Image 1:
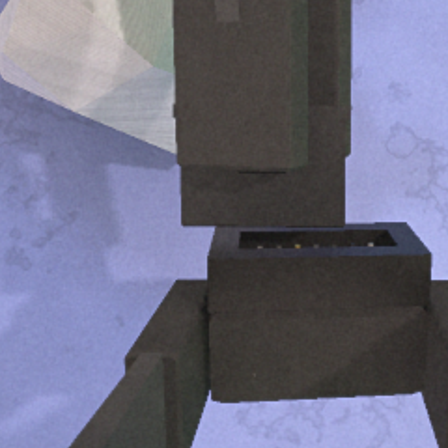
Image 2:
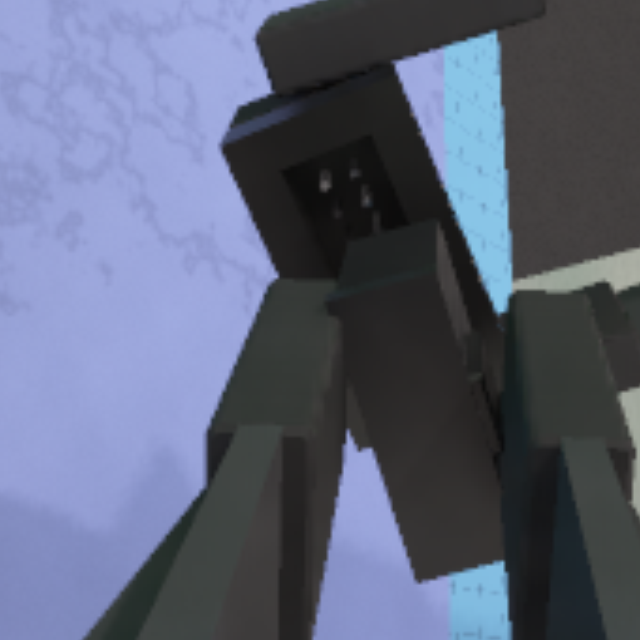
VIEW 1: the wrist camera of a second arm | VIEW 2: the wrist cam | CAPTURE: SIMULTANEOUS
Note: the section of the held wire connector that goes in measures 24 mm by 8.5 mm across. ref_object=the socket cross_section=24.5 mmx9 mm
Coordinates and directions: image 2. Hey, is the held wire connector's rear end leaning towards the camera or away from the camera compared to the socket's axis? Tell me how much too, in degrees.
Away, 1 degree

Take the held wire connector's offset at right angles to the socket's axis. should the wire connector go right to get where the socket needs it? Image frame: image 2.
no

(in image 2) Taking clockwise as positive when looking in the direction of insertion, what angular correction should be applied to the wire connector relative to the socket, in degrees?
-6°

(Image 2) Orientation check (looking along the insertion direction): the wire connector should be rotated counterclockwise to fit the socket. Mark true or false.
True

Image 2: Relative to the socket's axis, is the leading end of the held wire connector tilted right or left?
Right

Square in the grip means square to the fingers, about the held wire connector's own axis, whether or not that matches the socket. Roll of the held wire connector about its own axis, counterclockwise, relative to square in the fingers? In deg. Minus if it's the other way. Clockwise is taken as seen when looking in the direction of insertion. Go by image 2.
19

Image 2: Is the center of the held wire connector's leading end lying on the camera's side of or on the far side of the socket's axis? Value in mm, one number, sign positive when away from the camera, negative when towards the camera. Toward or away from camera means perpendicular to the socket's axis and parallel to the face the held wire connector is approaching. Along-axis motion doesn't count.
7.3

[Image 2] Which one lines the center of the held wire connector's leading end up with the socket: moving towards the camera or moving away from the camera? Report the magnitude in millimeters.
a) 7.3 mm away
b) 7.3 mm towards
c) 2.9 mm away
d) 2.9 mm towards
b

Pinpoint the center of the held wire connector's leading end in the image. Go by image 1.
(266, 222)

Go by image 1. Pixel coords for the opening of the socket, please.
(316, 238)

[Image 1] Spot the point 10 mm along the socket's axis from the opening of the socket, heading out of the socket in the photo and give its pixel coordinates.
(317, 177)

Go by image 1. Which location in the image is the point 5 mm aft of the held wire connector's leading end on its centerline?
(265, 190)

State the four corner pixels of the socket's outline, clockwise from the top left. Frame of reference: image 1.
(240, 231), (387, 229), (398, 245), (238, 249)

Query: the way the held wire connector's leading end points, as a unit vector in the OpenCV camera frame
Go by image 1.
[-0.01, 0.99, 0.12]

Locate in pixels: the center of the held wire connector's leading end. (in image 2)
(429, 346)

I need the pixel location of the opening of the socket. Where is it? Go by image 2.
(376, 268)

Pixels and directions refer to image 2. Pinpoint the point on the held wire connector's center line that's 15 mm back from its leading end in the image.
(426, 416)

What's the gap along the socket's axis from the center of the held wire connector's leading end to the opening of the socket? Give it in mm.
3.4 mm

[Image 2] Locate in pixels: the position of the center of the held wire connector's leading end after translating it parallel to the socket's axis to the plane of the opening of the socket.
(427, 334)

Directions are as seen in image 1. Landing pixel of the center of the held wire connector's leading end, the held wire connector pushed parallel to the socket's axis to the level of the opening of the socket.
(266, 243)
